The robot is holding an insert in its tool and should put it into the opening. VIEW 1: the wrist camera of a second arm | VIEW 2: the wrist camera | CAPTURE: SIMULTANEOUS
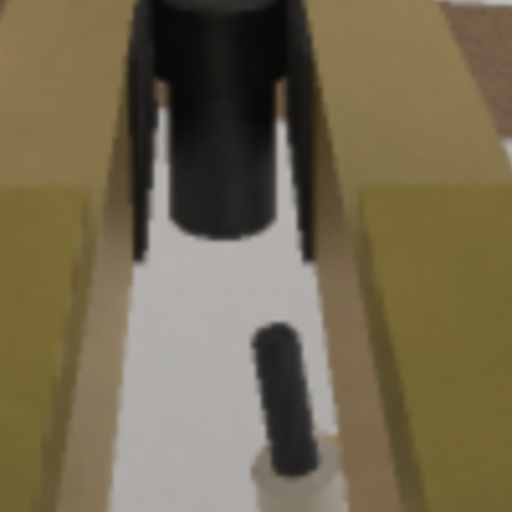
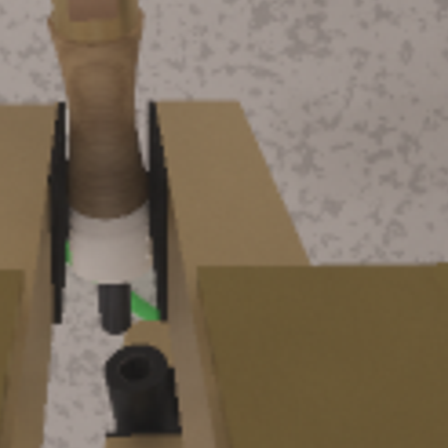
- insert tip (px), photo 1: [274, 332]
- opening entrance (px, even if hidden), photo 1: [222, 213]
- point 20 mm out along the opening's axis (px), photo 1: [224, 361]
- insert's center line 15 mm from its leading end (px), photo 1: [293, 449]
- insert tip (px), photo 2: [116, 324]
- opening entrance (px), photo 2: [135, 367]
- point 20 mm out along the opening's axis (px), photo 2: [118, 286]
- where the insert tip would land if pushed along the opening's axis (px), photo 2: [130, 390]
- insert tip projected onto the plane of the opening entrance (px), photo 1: [273, 211]

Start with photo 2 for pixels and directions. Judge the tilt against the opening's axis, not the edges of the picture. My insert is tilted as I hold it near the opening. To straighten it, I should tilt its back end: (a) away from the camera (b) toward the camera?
a

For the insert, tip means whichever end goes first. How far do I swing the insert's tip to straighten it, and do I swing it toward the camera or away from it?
11°, toward the camera

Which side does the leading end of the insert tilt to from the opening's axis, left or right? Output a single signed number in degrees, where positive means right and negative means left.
-6

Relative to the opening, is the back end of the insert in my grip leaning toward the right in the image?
Yes

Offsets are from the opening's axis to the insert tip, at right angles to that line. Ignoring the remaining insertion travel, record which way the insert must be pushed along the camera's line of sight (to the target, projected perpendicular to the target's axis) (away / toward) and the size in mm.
Away, 5.8 mm

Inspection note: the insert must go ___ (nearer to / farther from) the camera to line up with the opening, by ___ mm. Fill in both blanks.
Farther from, 5.8 mm
